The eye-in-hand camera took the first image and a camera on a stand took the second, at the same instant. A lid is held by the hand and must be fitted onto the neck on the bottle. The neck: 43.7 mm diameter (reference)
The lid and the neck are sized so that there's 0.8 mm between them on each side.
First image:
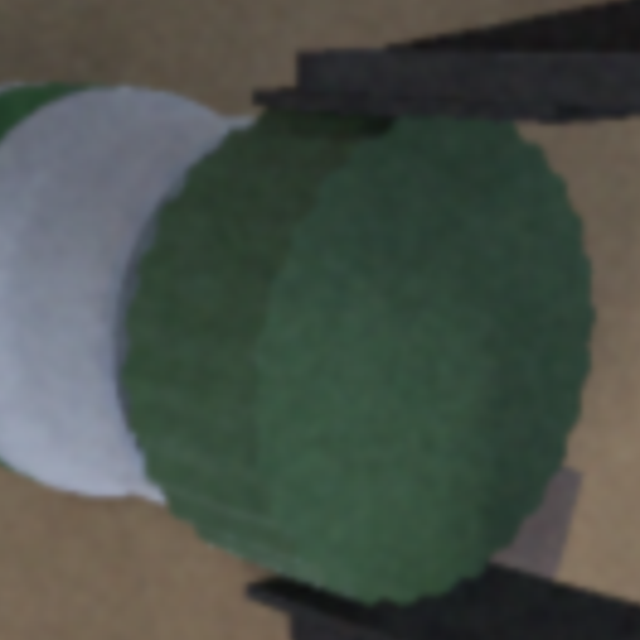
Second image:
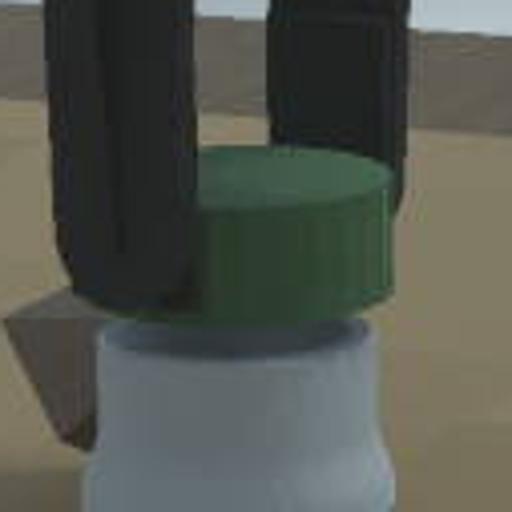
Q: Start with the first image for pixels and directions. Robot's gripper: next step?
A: It's lined up and straight, so push it straight on.
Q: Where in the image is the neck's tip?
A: (270, 324)
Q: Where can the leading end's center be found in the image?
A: (310, 333)
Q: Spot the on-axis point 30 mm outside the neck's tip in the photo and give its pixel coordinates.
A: (487, 367)
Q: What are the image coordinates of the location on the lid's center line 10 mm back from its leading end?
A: (380, 347)
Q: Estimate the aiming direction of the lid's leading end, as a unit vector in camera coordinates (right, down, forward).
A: [-0.63, 0.02, 0.78]
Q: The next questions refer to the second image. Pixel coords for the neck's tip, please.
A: (236, 330)
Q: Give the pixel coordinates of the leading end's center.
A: (237, 290)
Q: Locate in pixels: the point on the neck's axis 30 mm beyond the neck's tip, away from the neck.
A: (234, 140)
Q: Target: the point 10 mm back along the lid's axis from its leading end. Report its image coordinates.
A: (236, 227)
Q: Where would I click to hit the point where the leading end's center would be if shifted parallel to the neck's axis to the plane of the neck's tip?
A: (237, 330)
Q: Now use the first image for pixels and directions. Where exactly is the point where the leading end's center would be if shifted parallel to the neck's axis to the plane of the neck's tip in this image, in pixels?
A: (269, 324)
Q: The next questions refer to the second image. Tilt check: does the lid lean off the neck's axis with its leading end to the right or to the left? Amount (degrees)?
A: 0°
